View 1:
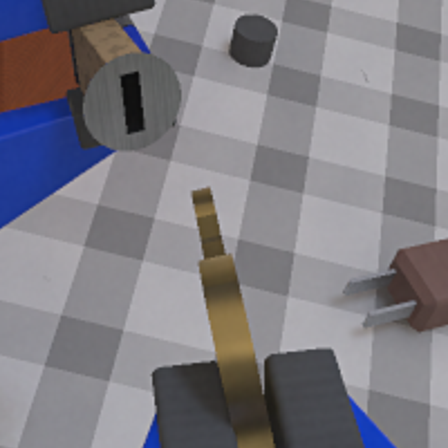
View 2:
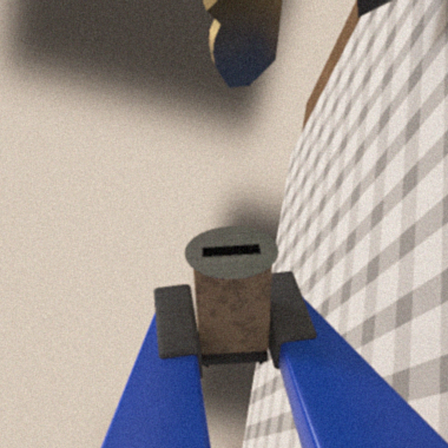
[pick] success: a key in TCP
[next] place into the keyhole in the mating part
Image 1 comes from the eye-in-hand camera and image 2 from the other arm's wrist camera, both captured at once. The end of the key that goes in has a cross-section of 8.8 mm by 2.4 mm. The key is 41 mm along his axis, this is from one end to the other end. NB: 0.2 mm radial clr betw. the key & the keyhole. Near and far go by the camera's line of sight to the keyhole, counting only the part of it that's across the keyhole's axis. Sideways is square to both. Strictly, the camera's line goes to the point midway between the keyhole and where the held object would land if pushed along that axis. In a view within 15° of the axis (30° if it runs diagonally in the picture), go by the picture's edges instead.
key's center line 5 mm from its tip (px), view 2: (239, 42)
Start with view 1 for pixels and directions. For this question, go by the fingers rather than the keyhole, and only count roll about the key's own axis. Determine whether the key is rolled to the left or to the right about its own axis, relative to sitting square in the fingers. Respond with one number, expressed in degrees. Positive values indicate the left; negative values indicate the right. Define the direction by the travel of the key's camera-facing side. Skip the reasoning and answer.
8
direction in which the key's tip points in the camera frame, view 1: [-0.11, -0.71, 0.69]
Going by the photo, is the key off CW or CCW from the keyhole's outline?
It's off 8° CCW.
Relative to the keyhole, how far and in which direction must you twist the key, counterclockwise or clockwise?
Twist it 8° clockwise.
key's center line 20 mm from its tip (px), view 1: (224, 302)
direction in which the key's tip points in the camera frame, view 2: [0.01, 0.61, 0.79]
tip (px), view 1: (202, 197)
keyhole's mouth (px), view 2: (231, 250)
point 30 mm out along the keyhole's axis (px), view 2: (227, 41)
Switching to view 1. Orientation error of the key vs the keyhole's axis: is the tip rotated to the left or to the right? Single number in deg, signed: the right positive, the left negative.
14
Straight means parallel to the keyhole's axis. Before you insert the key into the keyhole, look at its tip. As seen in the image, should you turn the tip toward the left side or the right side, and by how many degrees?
The left side, 14 degrees
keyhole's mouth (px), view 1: (132, 103)
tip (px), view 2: (237, 81)
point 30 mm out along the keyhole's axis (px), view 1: (212, 210)
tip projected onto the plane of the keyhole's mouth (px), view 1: (137, 110)
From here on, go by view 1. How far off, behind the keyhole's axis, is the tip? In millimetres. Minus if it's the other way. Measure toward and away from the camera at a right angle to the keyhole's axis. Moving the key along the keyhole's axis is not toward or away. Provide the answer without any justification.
1.3
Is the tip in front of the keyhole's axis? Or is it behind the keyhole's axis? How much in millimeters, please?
1.3 mm behind
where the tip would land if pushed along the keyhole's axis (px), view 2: (238, 248)
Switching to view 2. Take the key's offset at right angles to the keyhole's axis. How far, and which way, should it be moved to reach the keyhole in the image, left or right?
1.1 mm left
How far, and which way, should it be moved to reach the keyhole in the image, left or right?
1.1 mm left
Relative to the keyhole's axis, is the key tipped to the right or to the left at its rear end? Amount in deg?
3° right
